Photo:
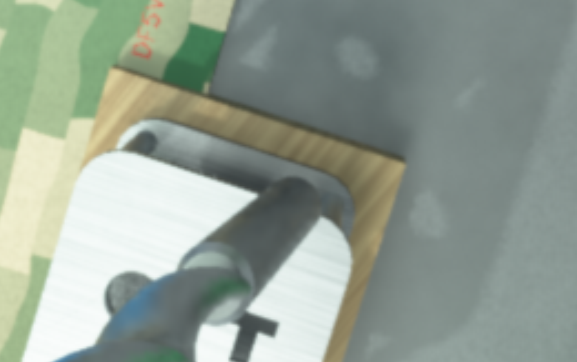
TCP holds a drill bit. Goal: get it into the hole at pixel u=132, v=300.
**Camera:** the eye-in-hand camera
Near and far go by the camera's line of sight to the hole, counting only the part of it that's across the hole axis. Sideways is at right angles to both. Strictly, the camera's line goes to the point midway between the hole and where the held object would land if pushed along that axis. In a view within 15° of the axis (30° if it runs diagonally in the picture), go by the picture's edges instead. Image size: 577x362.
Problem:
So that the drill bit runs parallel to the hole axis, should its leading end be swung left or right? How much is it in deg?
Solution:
8 deg left
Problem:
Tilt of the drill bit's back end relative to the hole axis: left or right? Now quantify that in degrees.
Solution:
8 deg left
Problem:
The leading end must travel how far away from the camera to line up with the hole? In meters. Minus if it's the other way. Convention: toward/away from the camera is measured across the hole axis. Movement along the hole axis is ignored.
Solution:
0.0326
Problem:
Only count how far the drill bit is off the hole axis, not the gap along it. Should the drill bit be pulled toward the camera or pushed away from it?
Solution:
pushed
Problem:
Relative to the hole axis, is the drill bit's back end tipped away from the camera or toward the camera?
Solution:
Toward
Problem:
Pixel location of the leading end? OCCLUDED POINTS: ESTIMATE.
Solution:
[294, 204]
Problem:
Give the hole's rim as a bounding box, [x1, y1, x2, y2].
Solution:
[106, 273, 159, 326]
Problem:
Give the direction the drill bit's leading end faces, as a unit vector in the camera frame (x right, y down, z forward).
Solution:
[0.20, 0.06, 0.98]
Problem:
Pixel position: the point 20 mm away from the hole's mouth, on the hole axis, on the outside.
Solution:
[101, 349]
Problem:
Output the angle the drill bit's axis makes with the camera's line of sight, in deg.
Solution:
15
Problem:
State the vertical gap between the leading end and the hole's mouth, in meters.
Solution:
0.0117
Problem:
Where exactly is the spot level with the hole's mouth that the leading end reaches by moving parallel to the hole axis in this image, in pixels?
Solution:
[299, 185]
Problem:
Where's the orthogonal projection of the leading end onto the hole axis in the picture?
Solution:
[115, 327]
